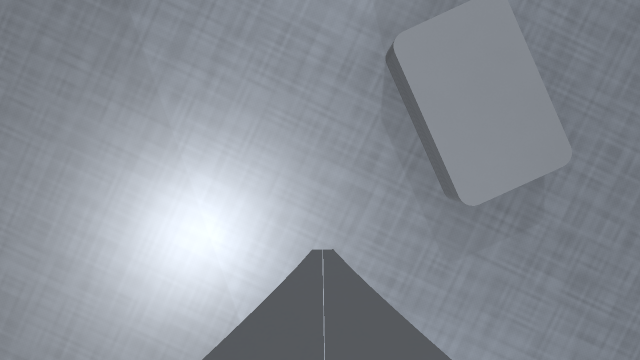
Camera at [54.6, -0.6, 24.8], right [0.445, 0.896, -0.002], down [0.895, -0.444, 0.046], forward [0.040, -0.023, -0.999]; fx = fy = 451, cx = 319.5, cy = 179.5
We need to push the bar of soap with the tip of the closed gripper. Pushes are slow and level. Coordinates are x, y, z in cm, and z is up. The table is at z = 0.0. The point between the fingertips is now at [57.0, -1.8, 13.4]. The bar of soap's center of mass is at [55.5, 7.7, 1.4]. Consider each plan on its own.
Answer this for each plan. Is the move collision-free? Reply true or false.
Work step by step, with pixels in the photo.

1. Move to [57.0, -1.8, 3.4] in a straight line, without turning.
Path of the gripper's tip: [323, 267] to [322, 216]
Height above the table: 13.4 cm to 3.4 cm
Nothing is in the way.
Answer: true

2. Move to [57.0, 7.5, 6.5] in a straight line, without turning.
Path of the gripper's tip: [323, 267] to [528, 124]
Height above the table: 13.4 cm to 6.5 cm
Nothing is in the way.
Answer: true
